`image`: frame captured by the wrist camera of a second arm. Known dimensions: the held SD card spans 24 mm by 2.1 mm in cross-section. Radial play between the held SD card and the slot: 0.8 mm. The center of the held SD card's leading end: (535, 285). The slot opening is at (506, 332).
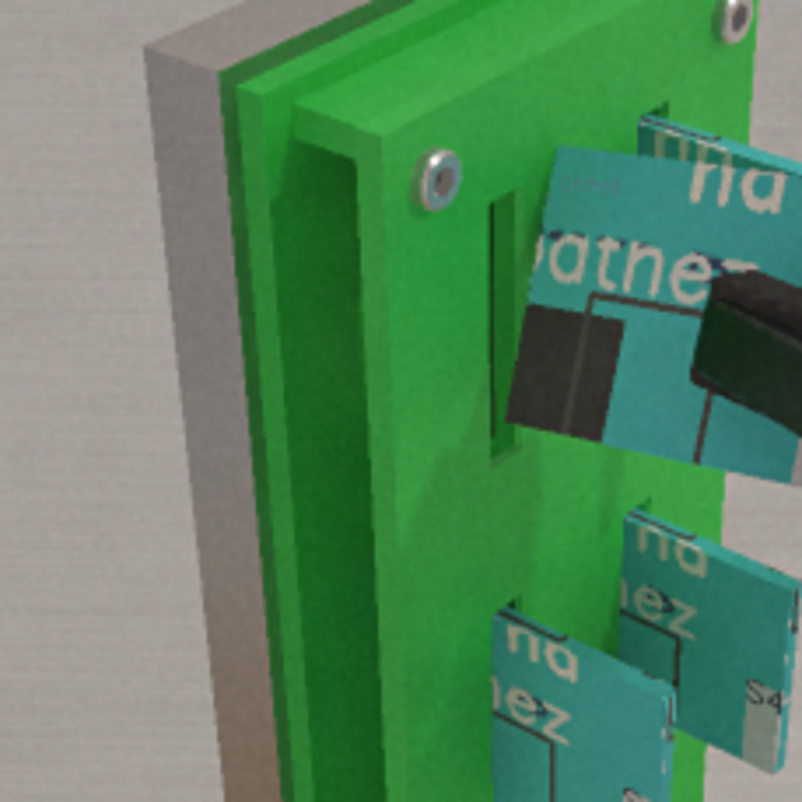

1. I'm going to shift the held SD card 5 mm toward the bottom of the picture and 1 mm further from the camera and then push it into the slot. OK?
Not yet. Swing the held SD card's tail end 8.8° toward the bottom of the picture, pivoting on its leading end. Twist it 30.4° anticlockwise, as seen from its tail end. Then make that move, and push it straight in.
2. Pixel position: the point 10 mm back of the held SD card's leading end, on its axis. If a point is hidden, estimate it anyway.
(634, 303)
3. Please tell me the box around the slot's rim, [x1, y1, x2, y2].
[492, 191, 519, 463]
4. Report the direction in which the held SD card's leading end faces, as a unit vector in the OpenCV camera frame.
[-0.79, -0.23, 0.56]
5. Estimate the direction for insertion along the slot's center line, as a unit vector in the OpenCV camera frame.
[-0.76, -0.37, 0.53]
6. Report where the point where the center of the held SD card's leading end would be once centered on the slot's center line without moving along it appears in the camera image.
(523, 338)
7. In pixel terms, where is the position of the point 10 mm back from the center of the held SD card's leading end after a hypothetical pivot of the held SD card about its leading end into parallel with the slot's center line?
(629, 321)
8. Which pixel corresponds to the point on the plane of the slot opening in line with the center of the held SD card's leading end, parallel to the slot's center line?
(518, 279)
